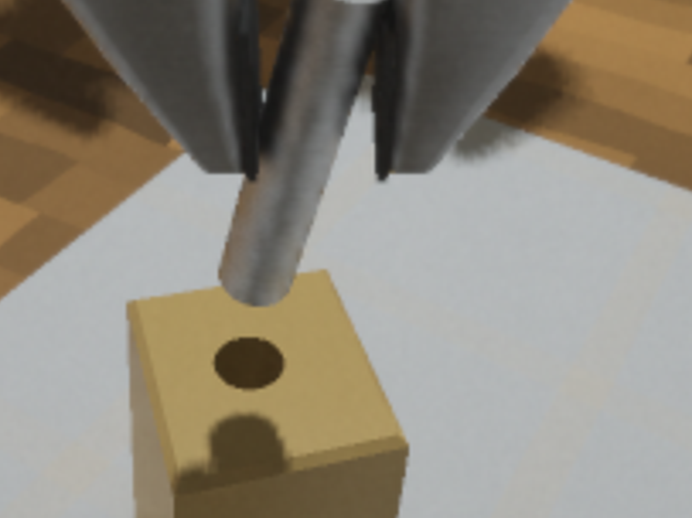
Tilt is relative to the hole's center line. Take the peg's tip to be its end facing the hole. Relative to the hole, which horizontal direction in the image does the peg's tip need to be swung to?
Right
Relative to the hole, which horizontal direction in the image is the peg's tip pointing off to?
Left
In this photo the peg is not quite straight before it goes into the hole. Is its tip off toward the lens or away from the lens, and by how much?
Away from the lens, 9°
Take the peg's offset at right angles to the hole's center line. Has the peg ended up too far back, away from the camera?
No
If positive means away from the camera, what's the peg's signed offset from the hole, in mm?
-5.2 mm
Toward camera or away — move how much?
5.2 mm away from the camera.
